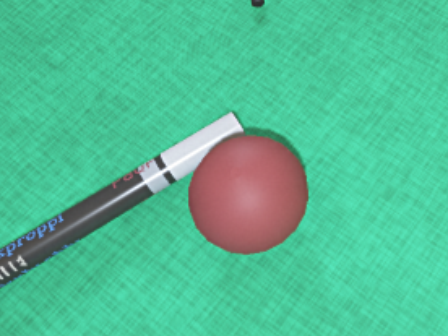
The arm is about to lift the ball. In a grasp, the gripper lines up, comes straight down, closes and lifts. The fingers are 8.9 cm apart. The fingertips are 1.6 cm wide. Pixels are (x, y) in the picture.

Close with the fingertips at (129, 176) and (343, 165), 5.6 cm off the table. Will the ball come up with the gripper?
No.
